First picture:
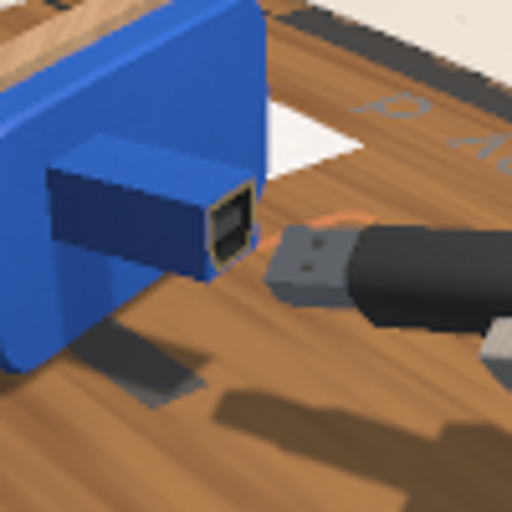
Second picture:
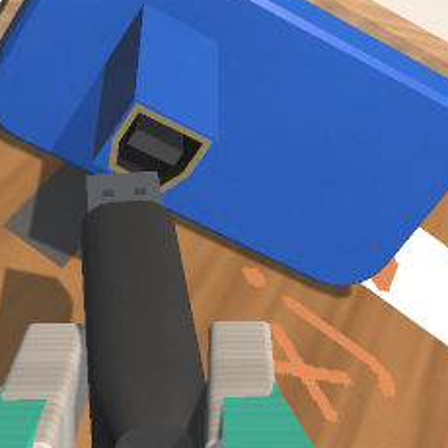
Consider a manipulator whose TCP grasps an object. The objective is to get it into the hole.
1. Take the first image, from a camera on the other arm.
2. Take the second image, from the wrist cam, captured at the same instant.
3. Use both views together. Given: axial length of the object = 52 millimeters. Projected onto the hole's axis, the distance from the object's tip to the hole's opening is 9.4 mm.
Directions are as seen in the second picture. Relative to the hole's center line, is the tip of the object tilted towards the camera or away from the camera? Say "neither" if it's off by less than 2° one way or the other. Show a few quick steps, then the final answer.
If it were straight, the object would be seen about 35° from end-on
It's seen about 24° from end-on
Its tail end leans 35 - 24 = 11° towards the camera, so its tip points away from the camera
Answer: Away

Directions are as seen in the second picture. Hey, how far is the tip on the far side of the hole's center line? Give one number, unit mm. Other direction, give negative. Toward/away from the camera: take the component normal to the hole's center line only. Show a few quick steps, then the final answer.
The second picture: tip at (122, 201), hole at (154, 152)
The first picture: tip at (286, 270), hole at (231, 227)
Let g be the gap along the axis, d the offset away from the second picture's camera, and s the offset to the right in the second picture
s ≈ -3.2 mm
In the second picture it looks 5.9 mm out along the axis: 0.55 g + 0.83 d + 0.01 s = 5.9
In the first picture it looks 7.6 mm out along the axis: 0.87 g + 0.42 d + 0.27 s = 7.6
Solving: g = 9.2 mm, d = 1.0 mm
Answer: 1.0

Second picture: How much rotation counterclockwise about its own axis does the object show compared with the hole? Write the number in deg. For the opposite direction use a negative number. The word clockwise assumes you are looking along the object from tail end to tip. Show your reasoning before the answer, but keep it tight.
Across its tip, its midline runs from (87, 203) to (157, 199)
Matched to the hole, that would run from (91, 186) to (153, 216)
So it's rolled about 31° counterclockwise
Answer: 31

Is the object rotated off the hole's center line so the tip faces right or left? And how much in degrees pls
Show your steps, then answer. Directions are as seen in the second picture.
Tip at (122, 201)
30 mm back along its center line: (138, 330)
If it were straight, that would be at (105, 380)
The difference has a component of 29.1 px right
At about 10.47 px/mm, that's 29.1 / 10.47 = 2.8 mm
Its tail end leans asin(2.8 / 30) = 5° that way, so its tip points left
Answer: Left, 5°

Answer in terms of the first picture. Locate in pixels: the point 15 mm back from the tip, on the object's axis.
(394, 277)

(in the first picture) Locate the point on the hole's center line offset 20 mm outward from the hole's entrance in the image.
(374, 267)

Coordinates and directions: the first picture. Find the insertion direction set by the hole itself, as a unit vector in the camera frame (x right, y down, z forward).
[-0.84, -0.35, 0.42]

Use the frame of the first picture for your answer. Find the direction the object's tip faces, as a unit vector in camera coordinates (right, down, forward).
[-0.81, -0.18, 0.55]

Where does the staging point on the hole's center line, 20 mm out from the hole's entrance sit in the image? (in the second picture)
(147, 253)

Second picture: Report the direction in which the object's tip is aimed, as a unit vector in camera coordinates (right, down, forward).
[-0.15, -0.37, 0.92]

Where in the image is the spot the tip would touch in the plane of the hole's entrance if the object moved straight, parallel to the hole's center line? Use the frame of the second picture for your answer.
(127, 156)

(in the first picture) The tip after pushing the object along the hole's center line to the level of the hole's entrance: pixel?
(221, 251)

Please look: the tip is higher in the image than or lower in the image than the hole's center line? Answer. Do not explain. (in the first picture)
Lower

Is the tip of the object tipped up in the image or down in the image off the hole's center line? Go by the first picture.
Down

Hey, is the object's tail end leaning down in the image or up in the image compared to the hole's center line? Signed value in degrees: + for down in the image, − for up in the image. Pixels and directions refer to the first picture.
-11
